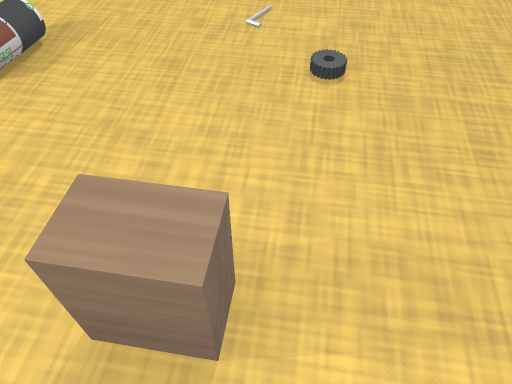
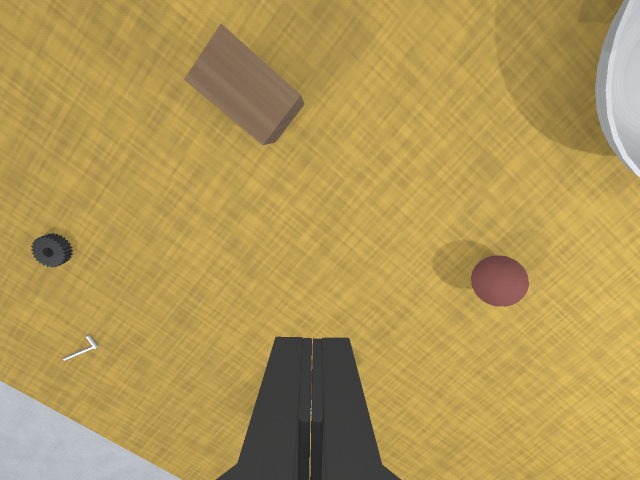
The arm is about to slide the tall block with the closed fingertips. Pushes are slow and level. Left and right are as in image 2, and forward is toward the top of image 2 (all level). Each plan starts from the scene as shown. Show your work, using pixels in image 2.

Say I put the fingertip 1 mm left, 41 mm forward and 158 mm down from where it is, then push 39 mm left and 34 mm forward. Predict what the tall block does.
Center of mass: (253, 93)
Path: (313, 166) to (252, 112)
Looking along the push, its line passes 9 mm left of the center of mass.
Pushing on the left turns it clockwise.
Answer: It slides, and turns clockwise by about 45° (seen from above).

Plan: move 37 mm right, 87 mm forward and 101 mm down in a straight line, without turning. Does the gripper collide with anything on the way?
Path of the gripper's tip: (311, 375) to (391, 79)
Height above the table: 183 mm to 82 mm
Nothing is in the way.
Answer: No
